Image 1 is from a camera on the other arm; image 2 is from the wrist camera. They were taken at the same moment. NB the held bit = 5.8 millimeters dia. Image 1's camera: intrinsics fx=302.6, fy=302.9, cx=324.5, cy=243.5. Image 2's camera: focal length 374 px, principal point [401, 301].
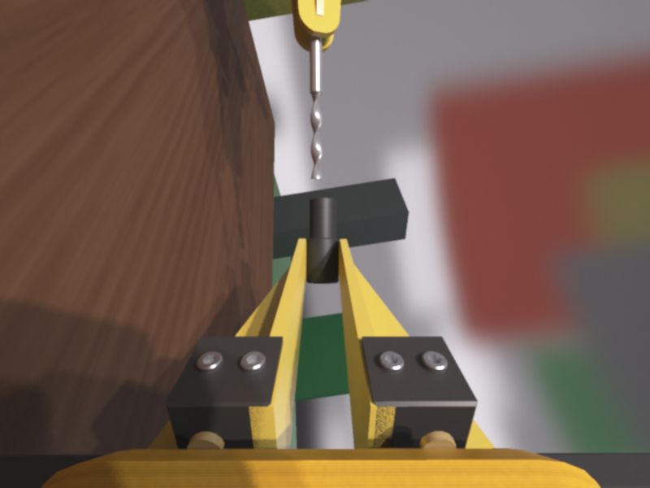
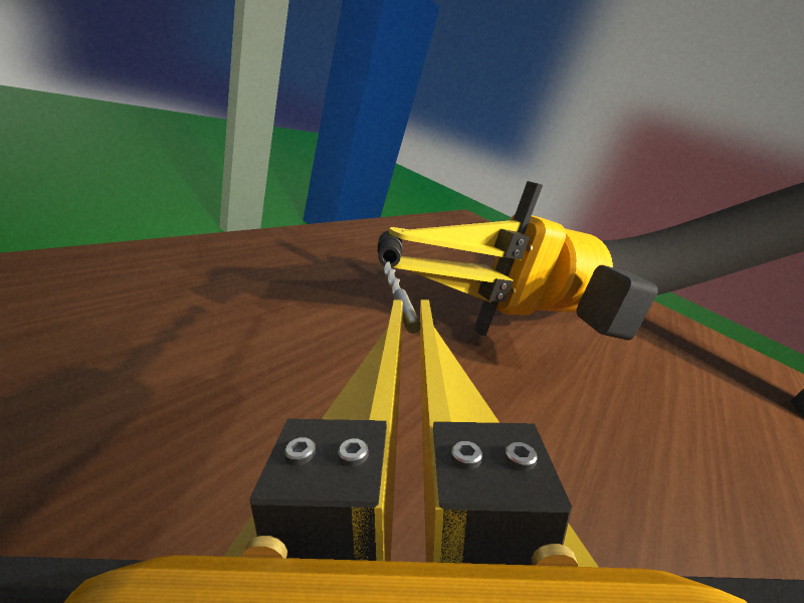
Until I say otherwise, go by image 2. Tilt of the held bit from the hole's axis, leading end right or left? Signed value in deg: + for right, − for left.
-8

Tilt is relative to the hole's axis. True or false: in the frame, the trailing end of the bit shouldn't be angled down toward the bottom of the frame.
True

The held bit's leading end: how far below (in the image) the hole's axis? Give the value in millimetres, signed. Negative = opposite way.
2.8
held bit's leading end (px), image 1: [316, 178]
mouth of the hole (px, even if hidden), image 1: [322, 200]
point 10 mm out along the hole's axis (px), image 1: [322, 179]
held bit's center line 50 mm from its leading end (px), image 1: [315, 71]
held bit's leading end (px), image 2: [387, 266]
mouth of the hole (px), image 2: [389, 256]
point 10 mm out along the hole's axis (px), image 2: [389, 261]
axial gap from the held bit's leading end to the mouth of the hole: 10.5 mm
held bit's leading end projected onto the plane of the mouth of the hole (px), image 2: [388, 261]
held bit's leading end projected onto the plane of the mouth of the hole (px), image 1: [316, 200]

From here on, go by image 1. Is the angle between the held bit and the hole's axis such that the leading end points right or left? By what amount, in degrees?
right, 1°
